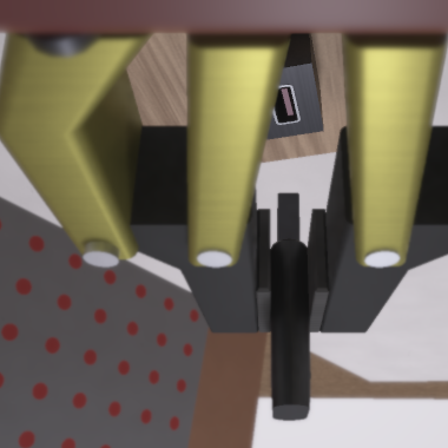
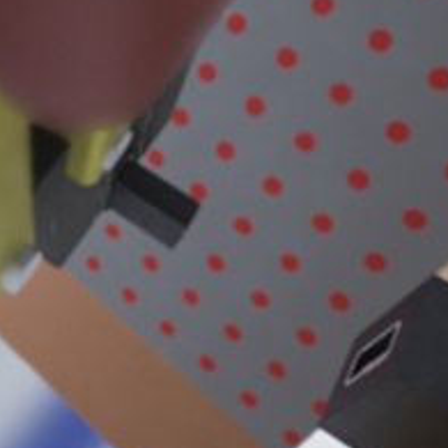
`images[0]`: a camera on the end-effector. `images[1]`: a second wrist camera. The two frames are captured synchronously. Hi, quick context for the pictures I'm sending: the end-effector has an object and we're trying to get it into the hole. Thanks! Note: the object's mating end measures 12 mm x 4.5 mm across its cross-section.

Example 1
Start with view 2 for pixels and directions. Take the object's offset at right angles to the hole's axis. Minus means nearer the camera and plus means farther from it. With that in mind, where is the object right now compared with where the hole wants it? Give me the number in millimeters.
-2.9 mm

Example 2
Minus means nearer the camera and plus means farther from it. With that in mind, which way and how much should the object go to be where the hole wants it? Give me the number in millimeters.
+2.9 mm

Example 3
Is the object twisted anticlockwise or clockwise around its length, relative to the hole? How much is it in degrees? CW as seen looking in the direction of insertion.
11.4 degrees clockwise

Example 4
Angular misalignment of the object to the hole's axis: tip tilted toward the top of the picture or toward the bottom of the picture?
Down

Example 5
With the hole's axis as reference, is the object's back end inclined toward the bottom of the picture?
No

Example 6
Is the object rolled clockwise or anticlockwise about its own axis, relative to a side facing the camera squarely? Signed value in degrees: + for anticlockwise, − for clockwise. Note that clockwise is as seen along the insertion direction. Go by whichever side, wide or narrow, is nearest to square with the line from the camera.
20.2
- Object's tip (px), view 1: x=287, y=207
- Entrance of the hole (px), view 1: x=284, y=105
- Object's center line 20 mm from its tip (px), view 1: x=288, y=291
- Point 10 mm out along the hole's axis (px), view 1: x=285, y=139
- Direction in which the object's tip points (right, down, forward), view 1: [0.00, -0.91, 0.41]
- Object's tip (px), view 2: x=187, y=228
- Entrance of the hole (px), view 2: x=372, y=354
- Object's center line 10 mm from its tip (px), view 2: x=130, y=191
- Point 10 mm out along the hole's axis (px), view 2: x=306, y=314
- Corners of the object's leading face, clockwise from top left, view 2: x=202, y=203, x=188, y=229, x=172, y=251, x=185, y=228
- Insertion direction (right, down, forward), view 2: [0.83, 0.50, -0.25]
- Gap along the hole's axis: 30.6 mm
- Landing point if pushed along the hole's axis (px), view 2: x=382, y=346
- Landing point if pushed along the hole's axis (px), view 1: x=281, y=96
